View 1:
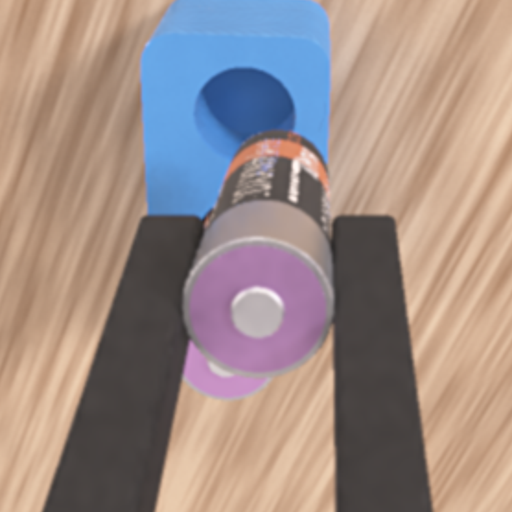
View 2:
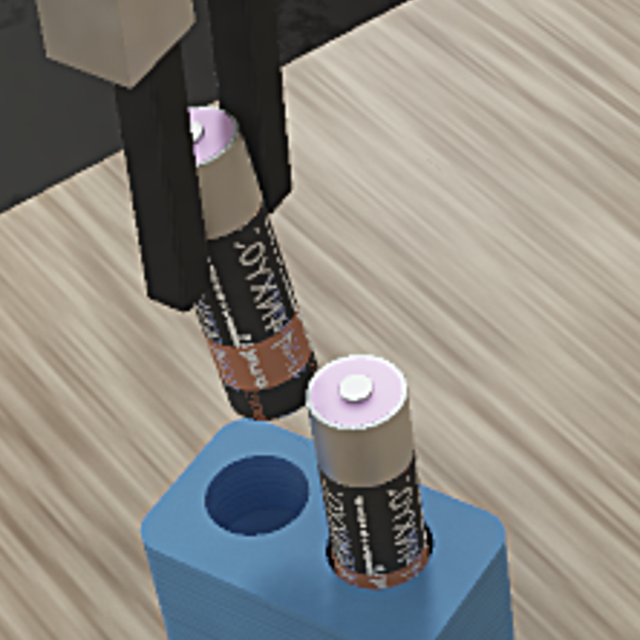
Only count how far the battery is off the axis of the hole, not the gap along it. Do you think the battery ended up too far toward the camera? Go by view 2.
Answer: No
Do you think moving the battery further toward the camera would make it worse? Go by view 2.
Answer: No
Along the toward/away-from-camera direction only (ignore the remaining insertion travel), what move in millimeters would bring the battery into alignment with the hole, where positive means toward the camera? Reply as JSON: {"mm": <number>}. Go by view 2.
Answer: {"mm": 4.6}
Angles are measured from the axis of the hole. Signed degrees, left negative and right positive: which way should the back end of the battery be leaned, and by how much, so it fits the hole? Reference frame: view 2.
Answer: +7°
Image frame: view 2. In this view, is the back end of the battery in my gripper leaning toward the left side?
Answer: Yes
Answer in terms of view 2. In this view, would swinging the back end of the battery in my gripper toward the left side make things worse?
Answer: Yes
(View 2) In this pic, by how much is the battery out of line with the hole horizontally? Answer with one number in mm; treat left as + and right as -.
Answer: -8.5 mm
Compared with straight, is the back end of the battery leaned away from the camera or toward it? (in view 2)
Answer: Away from the camera
